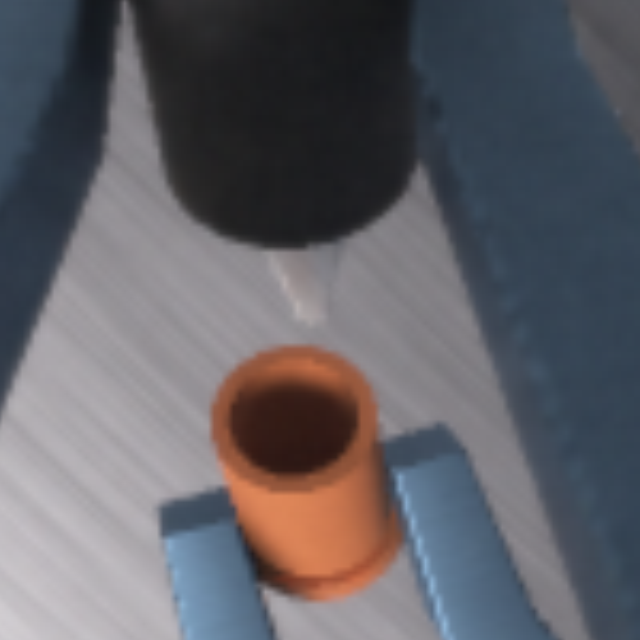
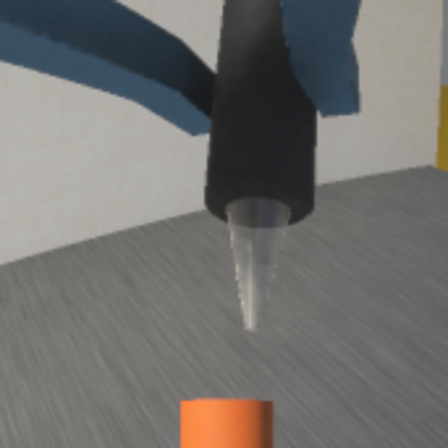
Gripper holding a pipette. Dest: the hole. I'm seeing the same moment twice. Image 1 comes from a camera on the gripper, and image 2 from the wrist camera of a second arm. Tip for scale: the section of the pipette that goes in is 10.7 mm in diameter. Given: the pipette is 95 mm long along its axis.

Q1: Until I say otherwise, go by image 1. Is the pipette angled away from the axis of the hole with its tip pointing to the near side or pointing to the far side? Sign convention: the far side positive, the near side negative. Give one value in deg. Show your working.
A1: If it were straight, the pipette would be seen about 29° from end-on
It's seen about 34° from end-on
Its rear end leans 34 - 29 = 5° to the far side, so its tip points to the near side
Answer: -5
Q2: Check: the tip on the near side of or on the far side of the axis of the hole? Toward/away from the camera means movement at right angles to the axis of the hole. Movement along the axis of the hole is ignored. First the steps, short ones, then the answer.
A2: Image 1: tip at [313, 314], hole at [293, 418]
Image 2: tip at [252, 329], hole at [226, 401]
Let g be the gap along the axis, d the offset away from image 1's camera, and s the offset to the right in image 1
s ≈ 3.3 mm
In image 1 it looks 7.9 mm out along the axis: 0.43 g + 0.9 d - 0.02 s = 7.9
In image 2 it looks 11.3 mm out along the axis: 1.0 g - 0.02 d = 11.3
Solving: g = 11.4 mm, d = 3.4 mm
Answer: Far side
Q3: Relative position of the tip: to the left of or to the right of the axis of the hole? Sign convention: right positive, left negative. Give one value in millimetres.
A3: 3.3
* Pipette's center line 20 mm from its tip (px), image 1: [292, 158]
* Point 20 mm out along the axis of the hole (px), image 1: [268, 308]
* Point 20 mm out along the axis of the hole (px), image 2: [227, 272]
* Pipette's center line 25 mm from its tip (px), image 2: [260, 185]
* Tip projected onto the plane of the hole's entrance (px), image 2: [252, 401]
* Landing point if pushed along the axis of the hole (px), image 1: [324, 375]
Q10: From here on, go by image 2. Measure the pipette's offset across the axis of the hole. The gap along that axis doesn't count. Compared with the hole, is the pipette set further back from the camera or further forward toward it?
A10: Further back
